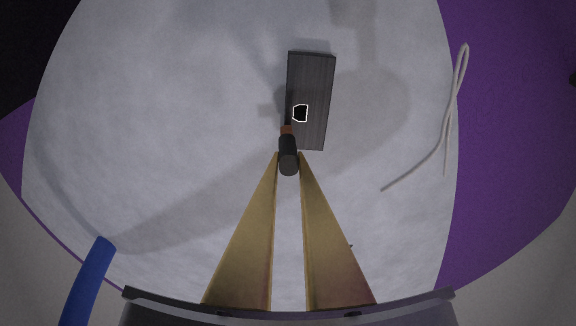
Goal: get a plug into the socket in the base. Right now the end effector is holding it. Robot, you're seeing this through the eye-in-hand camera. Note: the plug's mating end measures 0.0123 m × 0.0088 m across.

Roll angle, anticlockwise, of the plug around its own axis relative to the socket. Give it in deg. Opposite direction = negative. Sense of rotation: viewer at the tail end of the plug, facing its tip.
+3

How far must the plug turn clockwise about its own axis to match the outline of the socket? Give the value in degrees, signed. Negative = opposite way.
+3

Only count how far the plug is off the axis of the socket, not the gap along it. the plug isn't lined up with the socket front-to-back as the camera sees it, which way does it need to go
forward, toward the camera

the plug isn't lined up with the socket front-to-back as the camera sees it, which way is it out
back, away from the camera

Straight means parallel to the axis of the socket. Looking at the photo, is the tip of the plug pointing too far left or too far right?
It's pointing too far left.

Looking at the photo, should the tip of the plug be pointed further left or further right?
It should be pointed further right.

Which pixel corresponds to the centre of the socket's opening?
(300, 113)

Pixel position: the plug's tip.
(285, 132)

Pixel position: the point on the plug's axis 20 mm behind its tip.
(286, 144)

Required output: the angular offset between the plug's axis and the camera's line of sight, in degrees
25

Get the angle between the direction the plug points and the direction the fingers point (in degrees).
4

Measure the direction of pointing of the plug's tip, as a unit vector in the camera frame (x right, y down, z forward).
[-0.05, -0.54, 0.84]

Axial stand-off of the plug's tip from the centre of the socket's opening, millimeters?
1.6 mm

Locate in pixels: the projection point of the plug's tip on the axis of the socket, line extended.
(300, 113)

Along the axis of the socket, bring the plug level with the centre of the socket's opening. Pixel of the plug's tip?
(285, 131)
